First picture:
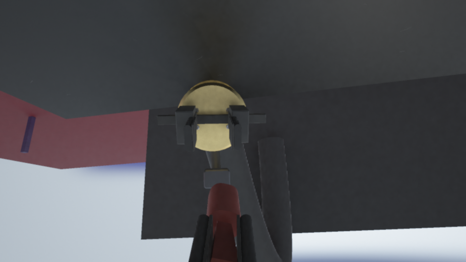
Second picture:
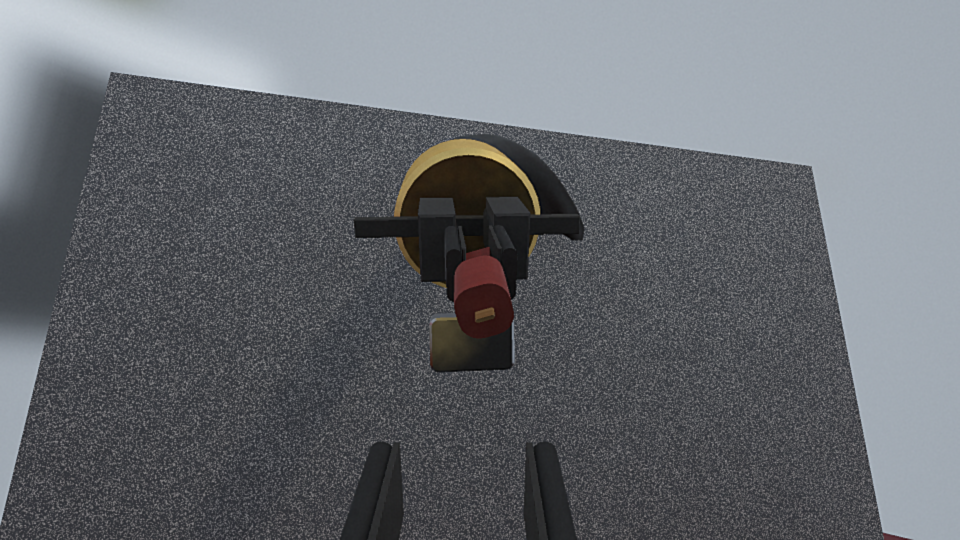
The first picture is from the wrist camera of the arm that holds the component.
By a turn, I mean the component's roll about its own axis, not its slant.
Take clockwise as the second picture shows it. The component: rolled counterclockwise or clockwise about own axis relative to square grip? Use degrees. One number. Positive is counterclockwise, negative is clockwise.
16

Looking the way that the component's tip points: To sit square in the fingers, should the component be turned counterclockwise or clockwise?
Counterclockwise
